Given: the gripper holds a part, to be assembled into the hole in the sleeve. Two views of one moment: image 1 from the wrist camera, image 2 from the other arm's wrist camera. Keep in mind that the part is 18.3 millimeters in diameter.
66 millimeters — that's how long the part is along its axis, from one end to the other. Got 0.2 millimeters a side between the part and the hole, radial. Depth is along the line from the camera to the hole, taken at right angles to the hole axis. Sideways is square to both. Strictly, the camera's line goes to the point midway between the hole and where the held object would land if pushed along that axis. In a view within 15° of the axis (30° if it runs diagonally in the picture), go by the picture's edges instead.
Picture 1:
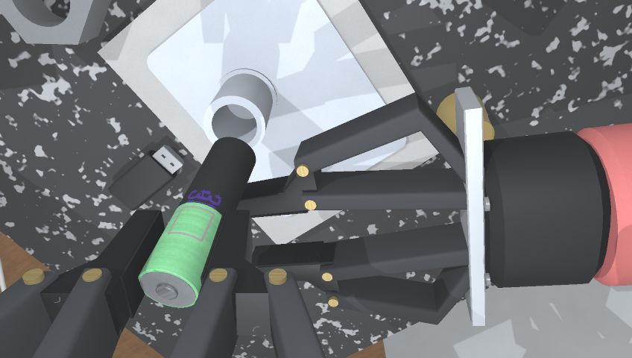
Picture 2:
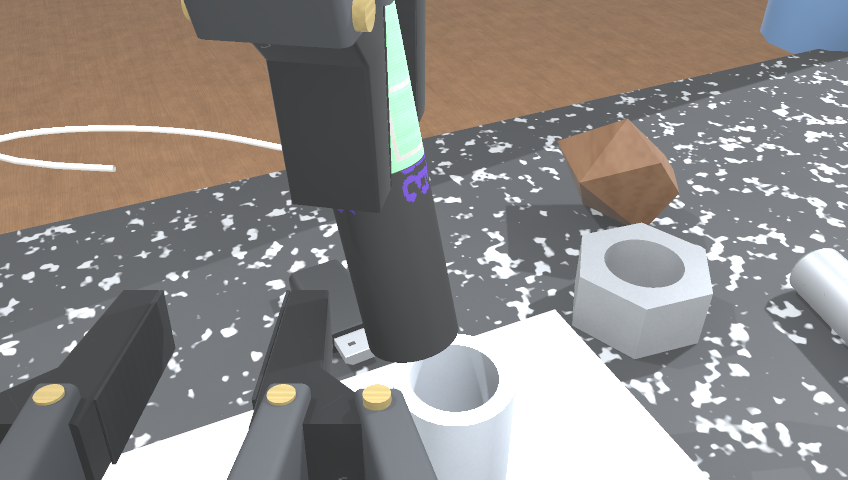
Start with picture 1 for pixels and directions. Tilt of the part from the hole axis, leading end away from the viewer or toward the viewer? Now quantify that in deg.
Toward, 15 deg

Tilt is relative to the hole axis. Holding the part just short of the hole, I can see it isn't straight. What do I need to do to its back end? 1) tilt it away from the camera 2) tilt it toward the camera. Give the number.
2

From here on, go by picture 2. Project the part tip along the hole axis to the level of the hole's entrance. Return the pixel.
[414, 374]

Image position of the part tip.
[413, 336]

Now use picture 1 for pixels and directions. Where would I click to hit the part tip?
[234, 155]

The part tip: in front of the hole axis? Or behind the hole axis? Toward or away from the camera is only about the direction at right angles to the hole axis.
Behind

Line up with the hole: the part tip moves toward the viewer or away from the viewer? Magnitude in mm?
Toward, 7.1 mm

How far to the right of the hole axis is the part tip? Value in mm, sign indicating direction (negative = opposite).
4.4

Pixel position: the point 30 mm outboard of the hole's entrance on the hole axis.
[220, 156]

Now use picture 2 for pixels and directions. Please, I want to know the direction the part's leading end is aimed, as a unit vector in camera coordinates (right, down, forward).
[0.18, 0.89, 0.42]

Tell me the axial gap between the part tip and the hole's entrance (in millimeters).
10.9 mm

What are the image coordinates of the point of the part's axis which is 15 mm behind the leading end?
[398, 271]

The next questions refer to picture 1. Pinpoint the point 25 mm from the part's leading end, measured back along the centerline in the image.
[213, 197]

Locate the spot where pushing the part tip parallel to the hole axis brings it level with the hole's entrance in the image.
[238, 144]

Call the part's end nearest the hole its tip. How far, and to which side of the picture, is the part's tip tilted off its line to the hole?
3° to the right

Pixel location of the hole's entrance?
[234, 125]

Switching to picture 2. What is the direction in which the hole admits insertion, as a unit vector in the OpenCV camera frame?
[0.01, 0.81, 0.59]

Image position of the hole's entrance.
[454, 376]

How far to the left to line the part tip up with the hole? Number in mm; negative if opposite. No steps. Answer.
-8.3

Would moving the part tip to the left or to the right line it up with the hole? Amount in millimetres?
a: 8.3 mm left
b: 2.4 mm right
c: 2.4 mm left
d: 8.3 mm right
d

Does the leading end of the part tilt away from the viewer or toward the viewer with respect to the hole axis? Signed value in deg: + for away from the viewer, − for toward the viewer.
-11

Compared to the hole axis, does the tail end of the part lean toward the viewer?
No
